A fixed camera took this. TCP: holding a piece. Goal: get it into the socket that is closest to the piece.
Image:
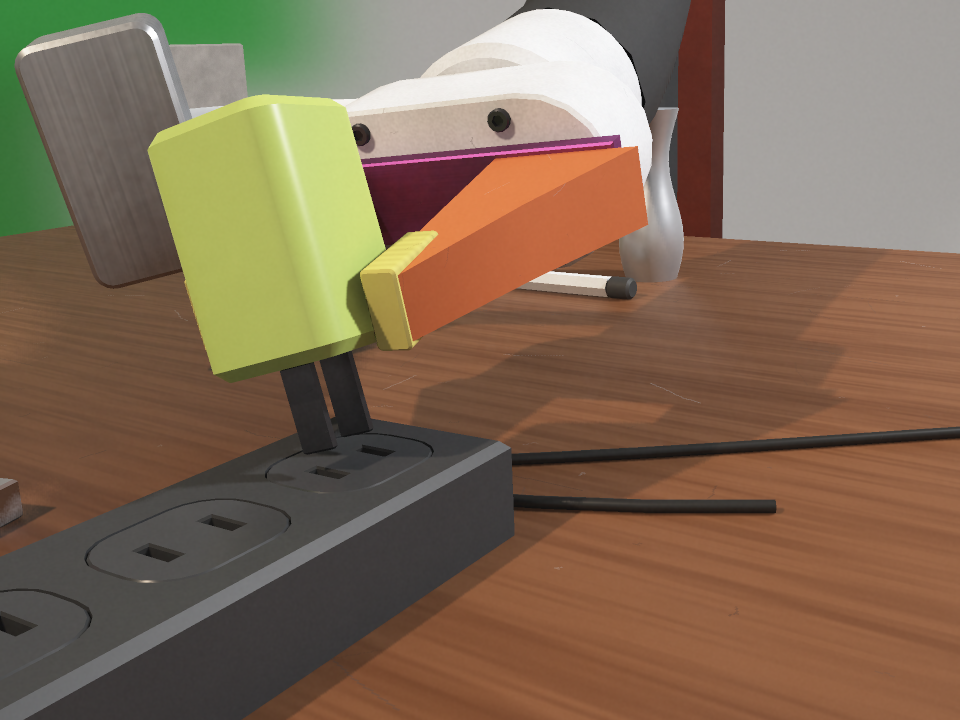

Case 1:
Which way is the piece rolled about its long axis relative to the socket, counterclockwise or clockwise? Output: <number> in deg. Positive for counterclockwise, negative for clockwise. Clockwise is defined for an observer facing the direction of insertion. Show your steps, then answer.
Across its lower end, its midline runs from (325, 445) to (354, 439)
Matched to the socket, that would run from (327, 444) to (352, 440)
So it's rolled about 11° counterclockwise
Final answer: 11
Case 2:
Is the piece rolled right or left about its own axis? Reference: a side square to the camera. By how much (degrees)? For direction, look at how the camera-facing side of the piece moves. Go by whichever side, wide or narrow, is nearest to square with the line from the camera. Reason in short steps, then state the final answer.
Across its lower end, its midline runs from (325, 445) to (354, 439)
Square to the camera, that would run from (322, 447) to (357, 437)
So it's rolled about 34° left
Final answer: left, 34°
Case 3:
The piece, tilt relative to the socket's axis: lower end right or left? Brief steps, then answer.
Lower end at (340, 442)
50 mm back along its center line: (261, 169)
If it were straight, that would be at (317, 159)
The difference has a component of 58.3 px left
At about 5.91 px/mm, that's 58.3 / 5.91 = 9.9 mm
Its back end leans asin(9.9 / 50) = 11° that way, so its lower end points right
Final answer: right
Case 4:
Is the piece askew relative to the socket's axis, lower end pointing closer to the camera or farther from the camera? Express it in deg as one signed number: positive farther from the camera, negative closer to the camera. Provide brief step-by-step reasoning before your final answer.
If it were straight, the piece would be seen about 71° from end-on
It's seen about 84° from end-on
Its back end leans 84 - 71 = 13° farther from the camera, so its lower end points closer to the camera
Final answer: -13
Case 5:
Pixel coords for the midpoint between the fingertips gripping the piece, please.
(293, 314)
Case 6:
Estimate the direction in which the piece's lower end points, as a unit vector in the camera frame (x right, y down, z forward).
[0.27, 0.96, 0.07]
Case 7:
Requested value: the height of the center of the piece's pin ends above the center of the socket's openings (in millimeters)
3.7 mm
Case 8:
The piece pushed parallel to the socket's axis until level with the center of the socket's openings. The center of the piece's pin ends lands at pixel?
(341, 462)
